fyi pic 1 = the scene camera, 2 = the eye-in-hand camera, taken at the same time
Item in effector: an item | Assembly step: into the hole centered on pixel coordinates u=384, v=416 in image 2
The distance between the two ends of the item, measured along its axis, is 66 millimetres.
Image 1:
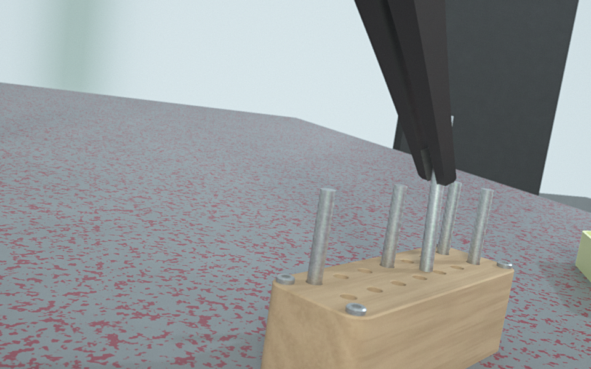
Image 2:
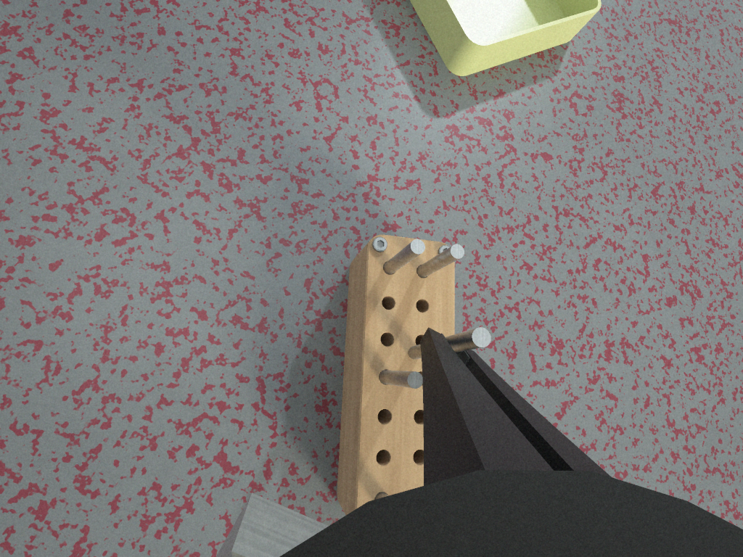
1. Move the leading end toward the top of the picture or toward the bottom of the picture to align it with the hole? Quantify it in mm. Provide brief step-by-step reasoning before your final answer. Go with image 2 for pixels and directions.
Leading end at (414, 352), hole at (384, 416)
Gap along the axis ≈ 0.4 mm
Pushed straight in, it lands at (414, 352)
Its miss has a component of 67.1 px toward the top of the picture
Scale that way ≈ 2.38 px/mm
Offset = 67.1 / 2.38 = 28.2 mm
Final answer: 28.2 mm down
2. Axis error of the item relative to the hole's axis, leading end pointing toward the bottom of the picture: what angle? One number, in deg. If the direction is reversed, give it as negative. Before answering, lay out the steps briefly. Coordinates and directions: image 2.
Leading end at (414, 352)
50 mm back along its center line: (459, 342)
If it were straight, that would be at (468, 348)
The difference has a component of 4.4 px toward the top of the picture
At about 3.08 px/mm, that's 4.4 / 3.08 = 1.4 mm
Its rear end leans asin(1.4 / 50) = 2° that way, so its leading end points toward the bottom of the picture
Final answer: 2
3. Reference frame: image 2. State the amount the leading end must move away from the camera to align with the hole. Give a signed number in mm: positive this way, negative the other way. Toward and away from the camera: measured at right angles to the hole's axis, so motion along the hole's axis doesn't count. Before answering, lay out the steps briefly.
Image 2: leading end at (414, 352), hole at (384, 416)
Image 1: leading end at (425, 270), hole at (365, 270)
Let g be the gap along the axis, d the offset away from image 2's camera, and s the offset downward in image 2
s ≈ -28.2 mm
In image 2 it looks 2.5 mm out along the axis: 0.31 g + 0.92 d + 0.24 s = 2.5
In image 1 it looks 4.7 mm out along the axis: 0.96 g - 0.17 d - 0.22 s = 4.7
Solving: g = 0.2 mm, d = 10.0 mm
Final answer: -10.0
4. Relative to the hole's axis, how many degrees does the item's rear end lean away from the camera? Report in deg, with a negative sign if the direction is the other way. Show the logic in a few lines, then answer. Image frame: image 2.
Leading end at (414, 352)
50 mm back along its center line: (459, 342)
If it were straight, that would be at (468, 348)
The difference has a component of 9.9 px nearer to the camera
At about 2.82 px/mm, that's 9.9 / 2.82 = 3.5 mm
Its rear end leans asin(3.5 / 50) = 4° that way, so its leading end points further from the camera
Final answer: -4
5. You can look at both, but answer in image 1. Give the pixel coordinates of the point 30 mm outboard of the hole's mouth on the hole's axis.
(376, 199)
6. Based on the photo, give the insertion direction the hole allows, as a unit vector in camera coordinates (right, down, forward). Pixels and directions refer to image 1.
[-0.14, 0.98, 0.16]
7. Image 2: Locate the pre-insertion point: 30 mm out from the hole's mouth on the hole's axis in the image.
(409, 426)
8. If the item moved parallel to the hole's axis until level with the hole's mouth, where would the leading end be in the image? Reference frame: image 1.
(425, 271)
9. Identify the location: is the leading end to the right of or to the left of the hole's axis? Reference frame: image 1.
right
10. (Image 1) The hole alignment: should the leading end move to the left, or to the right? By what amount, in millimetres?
24.6 mm left
